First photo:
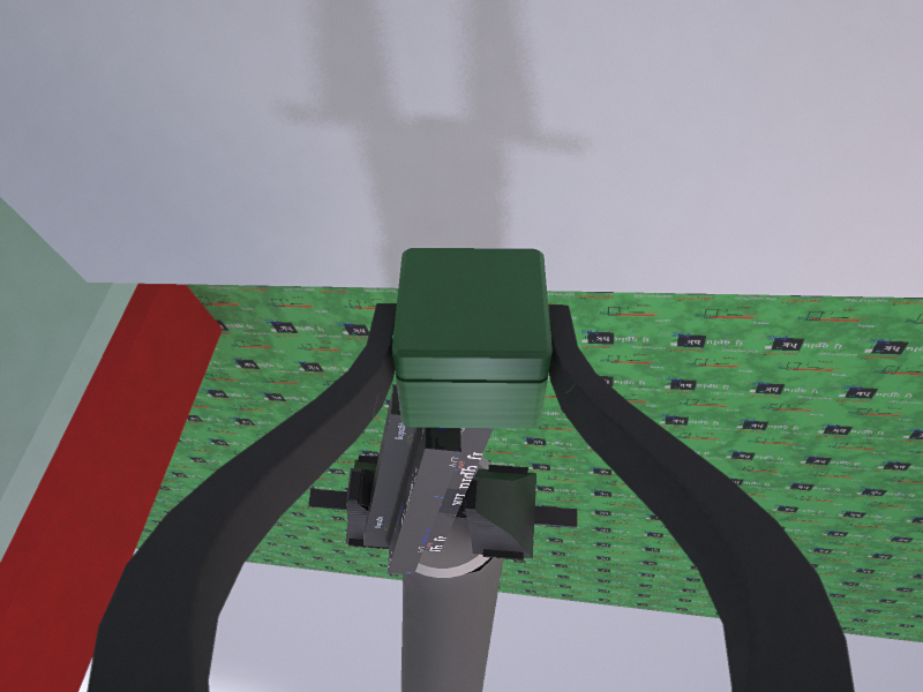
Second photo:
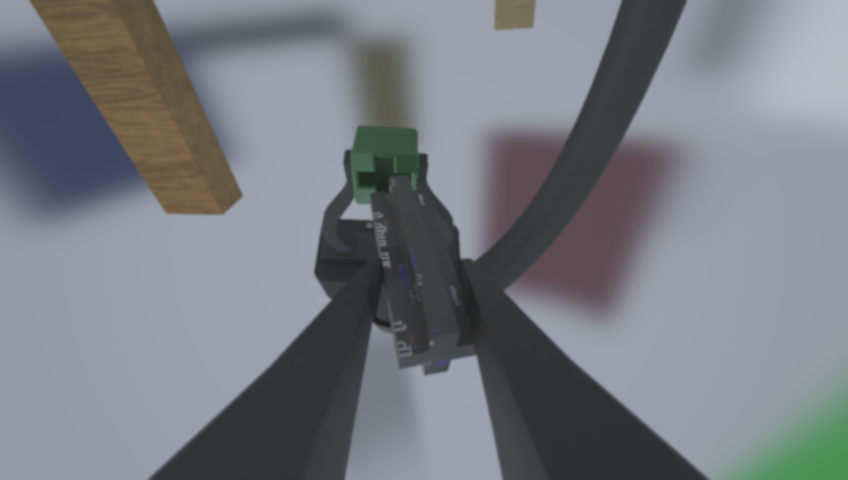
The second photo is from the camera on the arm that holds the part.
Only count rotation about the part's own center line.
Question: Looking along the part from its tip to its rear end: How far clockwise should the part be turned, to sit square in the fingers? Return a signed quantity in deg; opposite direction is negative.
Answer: 5
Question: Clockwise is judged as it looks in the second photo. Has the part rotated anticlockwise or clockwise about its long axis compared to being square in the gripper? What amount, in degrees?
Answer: clockwise, 5°
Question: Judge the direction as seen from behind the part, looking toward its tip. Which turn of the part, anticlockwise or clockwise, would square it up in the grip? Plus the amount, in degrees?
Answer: anticlockwise, 5°
